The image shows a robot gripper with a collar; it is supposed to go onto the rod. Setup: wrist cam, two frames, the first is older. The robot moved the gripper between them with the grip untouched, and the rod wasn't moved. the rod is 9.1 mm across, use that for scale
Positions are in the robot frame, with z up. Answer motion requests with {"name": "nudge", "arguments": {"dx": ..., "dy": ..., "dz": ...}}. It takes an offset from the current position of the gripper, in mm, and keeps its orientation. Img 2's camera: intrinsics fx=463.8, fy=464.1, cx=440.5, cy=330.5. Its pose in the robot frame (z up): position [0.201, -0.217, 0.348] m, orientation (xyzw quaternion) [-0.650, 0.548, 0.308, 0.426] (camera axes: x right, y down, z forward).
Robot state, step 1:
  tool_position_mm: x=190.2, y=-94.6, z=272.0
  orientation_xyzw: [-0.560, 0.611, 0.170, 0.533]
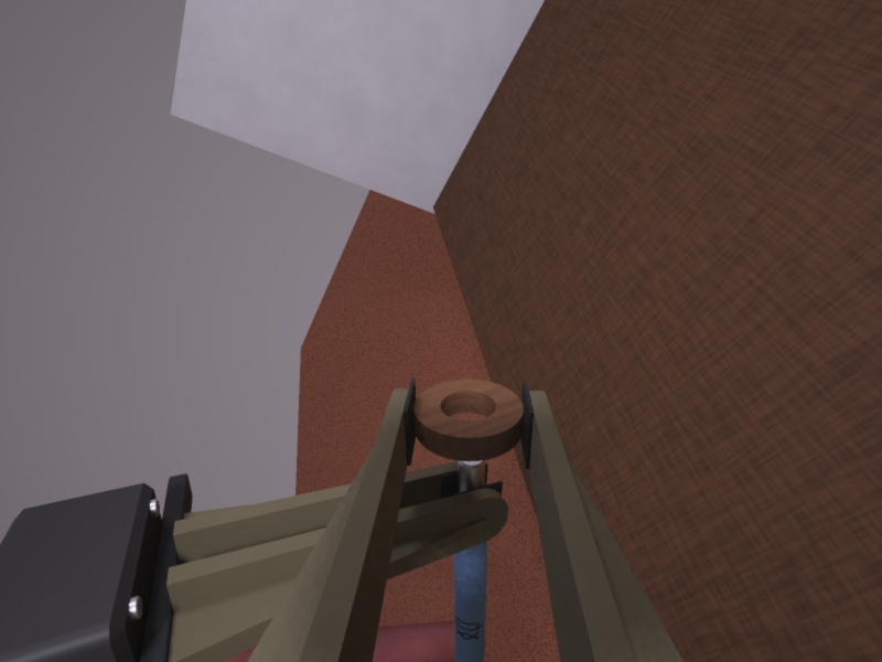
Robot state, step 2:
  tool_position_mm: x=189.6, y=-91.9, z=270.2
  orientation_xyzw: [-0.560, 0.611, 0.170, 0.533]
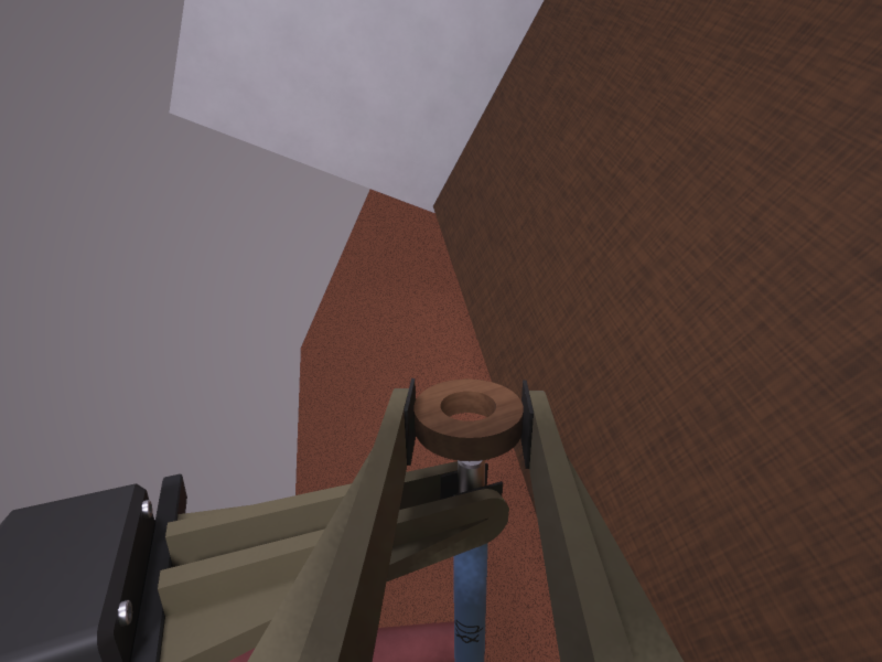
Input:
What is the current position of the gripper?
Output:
x=189.6, y=-91.9, z=270.2
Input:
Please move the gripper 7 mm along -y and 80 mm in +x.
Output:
{"name": "nudge", "arguments": {"dx": 80.0, "dy": -7.0, "dz": 0.0}}
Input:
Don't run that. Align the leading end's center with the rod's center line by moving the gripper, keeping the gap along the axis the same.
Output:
{"name": "nudge", "arguments": {"dx": 1.5, "dy": 1.7, "dz": -2.0}}
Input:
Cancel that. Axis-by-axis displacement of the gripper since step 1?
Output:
x=-0.6, y=2.7, z=-1.8
